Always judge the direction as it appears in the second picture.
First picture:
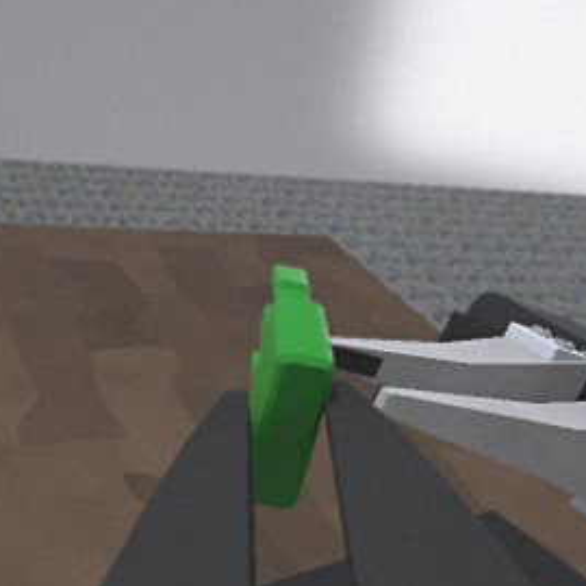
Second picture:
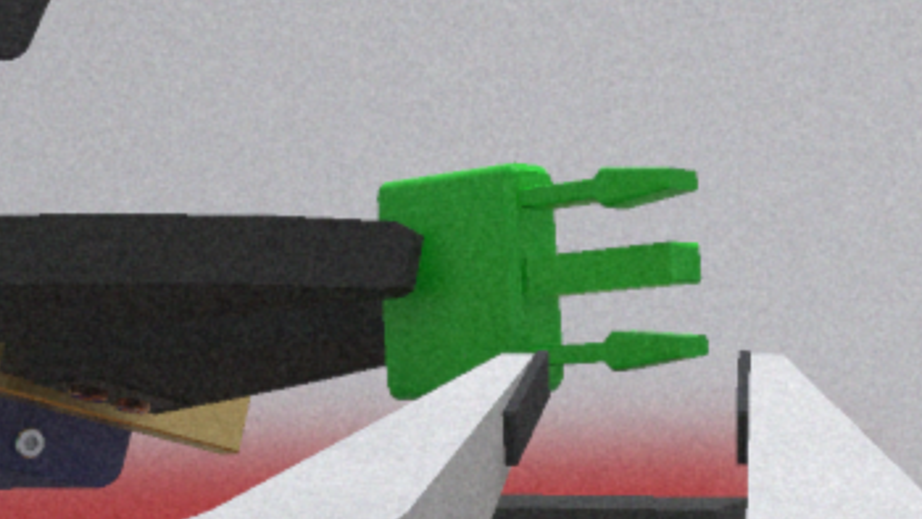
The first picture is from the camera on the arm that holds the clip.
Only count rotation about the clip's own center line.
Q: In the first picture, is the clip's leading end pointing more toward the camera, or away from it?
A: Away

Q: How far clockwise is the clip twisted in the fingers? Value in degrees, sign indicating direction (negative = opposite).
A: -18

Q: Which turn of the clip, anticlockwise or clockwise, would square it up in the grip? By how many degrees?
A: Clockwise, 18 degrees
